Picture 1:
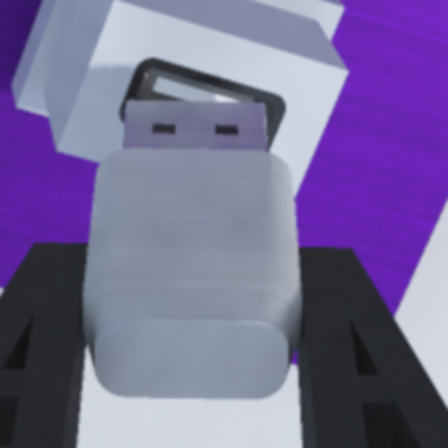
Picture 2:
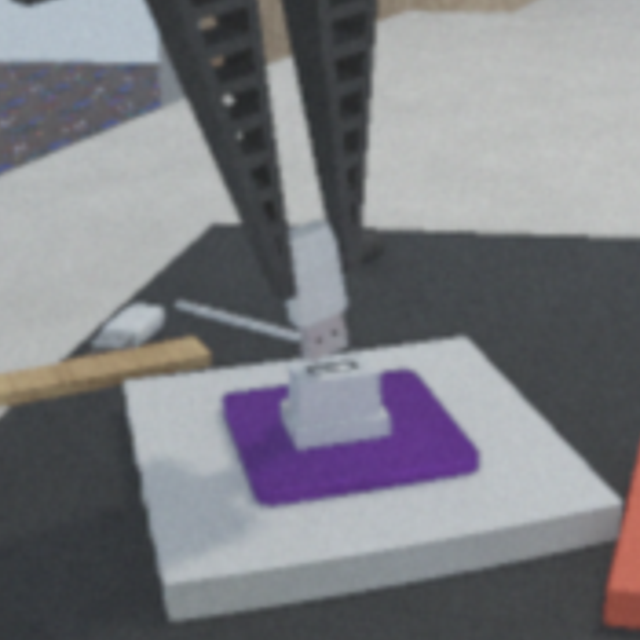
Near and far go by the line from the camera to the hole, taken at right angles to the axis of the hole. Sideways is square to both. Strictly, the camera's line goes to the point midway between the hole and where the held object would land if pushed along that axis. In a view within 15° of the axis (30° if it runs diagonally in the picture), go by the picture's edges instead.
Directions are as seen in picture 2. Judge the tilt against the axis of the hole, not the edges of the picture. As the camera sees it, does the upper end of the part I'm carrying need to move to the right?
Yes
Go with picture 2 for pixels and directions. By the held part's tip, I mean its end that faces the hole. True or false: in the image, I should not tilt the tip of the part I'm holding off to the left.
False
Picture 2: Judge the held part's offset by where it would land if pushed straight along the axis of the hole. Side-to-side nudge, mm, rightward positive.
2 mm
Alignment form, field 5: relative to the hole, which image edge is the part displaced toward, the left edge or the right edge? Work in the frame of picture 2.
Left edge
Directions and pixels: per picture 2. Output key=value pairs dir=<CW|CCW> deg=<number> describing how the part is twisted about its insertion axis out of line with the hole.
dir=CCW deg=20
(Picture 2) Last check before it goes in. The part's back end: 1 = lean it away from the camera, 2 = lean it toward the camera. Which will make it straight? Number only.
1
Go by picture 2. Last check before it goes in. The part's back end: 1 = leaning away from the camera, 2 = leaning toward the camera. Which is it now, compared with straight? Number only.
2
